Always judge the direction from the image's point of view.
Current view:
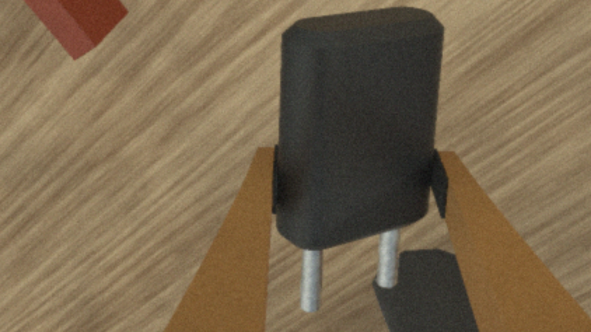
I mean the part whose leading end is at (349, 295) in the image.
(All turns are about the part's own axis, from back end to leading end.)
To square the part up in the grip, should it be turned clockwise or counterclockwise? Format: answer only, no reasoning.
Clockwise

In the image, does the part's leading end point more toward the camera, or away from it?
Away
